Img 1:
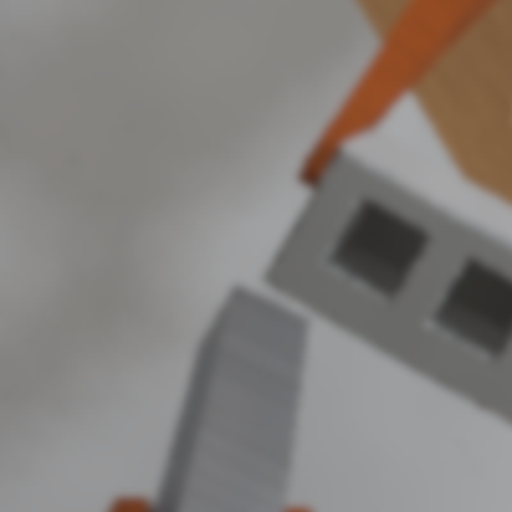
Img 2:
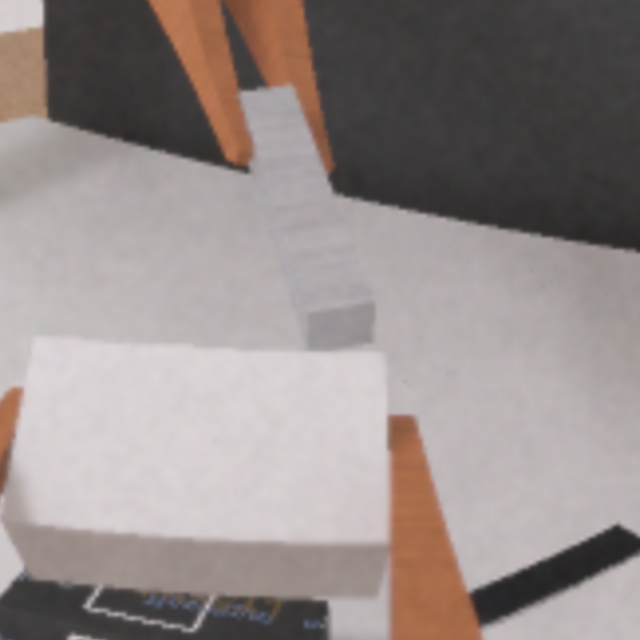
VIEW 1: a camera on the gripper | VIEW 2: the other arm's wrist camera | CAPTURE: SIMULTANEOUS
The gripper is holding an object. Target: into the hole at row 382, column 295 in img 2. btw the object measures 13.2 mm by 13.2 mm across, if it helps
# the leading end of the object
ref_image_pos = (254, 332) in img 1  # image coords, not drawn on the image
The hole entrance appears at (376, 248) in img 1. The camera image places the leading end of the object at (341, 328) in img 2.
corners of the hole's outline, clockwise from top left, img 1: (362, 195), (431, 235), (391, 301), (323, 261)
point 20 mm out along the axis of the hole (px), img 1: (356, 268)
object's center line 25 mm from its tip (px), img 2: (311, 242)
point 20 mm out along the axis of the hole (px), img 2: (297, 289)
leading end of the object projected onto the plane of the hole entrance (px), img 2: (341, 426)
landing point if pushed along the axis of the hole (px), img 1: (284, 305)
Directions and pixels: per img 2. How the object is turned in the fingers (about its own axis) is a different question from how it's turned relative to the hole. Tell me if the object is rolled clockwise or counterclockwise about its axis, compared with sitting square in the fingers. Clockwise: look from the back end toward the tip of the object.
clockwise
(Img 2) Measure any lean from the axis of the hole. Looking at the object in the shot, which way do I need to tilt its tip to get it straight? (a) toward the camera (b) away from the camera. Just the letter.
b
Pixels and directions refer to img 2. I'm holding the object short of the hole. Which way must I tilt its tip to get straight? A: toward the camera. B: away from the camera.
B
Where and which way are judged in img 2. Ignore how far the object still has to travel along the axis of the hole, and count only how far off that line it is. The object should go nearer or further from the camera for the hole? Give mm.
Nearer, 18 mm.
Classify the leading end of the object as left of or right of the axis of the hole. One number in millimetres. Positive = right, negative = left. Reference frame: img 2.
+8
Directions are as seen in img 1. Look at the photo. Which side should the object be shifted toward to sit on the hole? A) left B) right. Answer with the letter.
B
